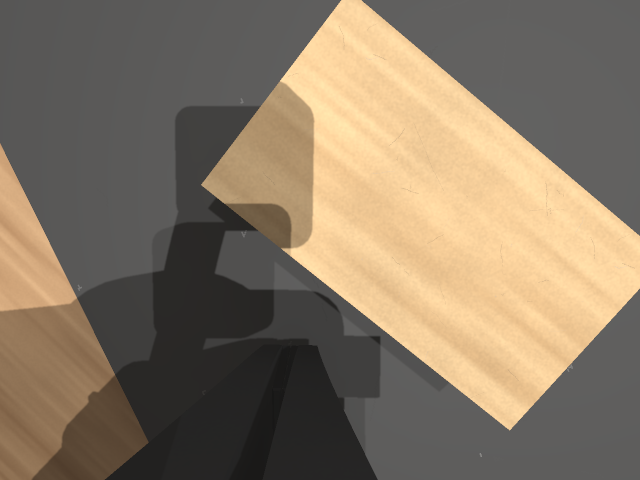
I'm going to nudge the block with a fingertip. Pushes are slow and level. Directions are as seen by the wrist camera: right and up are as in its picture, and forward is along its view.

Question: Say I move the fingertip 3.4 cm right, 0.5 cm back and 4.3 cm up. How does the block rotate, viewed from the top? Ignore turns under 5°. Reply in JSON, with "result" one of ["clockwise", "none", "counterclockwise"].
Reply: {"result": "none"}

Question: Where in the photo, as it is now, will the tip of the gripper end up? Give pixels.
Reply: (405, 222)

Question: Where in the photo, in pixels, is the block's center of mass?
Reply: (416, 219)

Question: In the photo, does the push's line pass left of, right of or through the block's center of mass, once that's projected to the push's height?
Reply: Through it
